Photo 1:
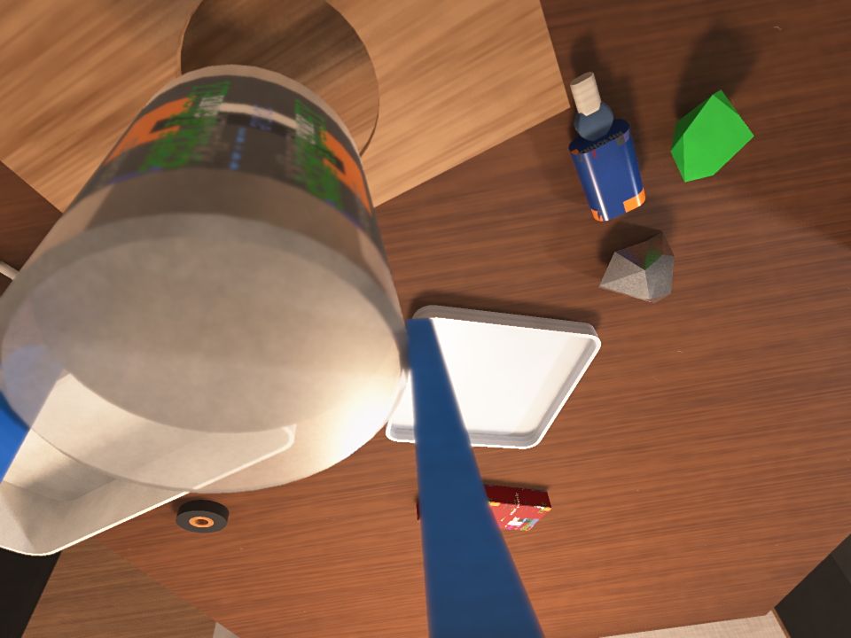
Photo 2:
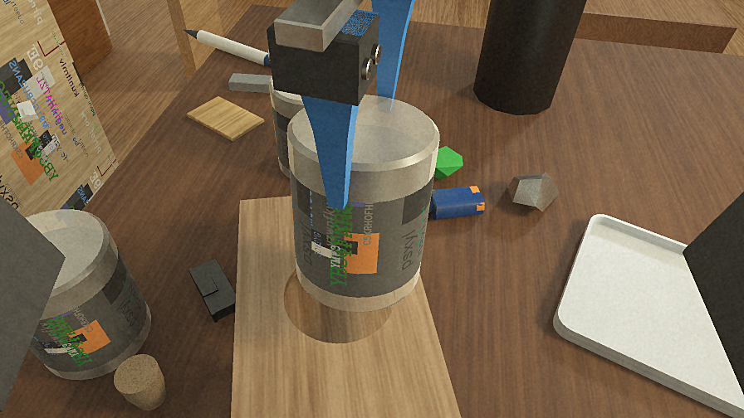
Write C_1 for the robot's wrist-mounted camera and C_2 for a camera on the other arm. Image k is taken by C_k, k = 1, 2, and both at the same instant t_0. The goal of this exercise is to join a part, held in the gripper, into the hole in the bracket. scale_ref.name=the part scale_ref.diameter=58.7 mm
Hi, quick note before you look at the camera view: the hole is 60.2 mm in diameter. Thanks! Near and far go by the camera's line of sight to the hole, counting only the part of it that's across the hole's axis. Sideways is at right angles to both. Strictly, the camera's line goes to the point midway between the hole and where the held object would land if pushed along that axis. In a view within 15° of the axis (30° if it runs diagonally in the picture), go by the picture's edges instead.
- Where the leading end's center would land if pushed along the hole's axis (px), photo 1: (273, 135)
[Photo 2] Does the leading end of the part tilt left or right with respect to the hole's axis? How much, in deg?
Left, 1°
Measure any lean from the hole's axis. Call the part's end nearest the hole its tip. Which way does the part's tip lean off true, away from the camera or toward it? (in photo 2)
Toward
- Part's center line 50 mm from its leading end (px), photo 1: (239, 290)
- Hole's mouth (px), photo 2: (339, 293)
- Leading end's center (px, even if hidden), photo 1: (255, 181)
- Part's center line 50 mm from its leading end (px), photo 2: (361, 182)
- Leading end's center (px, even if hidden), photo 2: (358, 267)
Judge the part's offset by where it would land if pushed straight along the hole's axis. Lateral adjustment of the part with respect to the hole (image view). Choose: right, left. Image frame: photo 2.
Left
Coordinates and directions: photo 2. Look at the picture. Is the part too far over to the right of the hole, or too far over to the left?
right
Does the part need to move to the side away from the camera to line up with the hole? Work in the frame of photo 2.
Yes
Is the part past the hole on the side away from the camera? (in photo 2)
No
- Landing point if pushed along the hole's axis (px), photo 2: (357, 305)
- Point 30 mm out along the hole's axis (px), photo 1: (264, 135)
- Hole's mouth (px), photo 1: (281, 97)
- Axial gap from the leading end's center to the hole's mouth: 33 mm
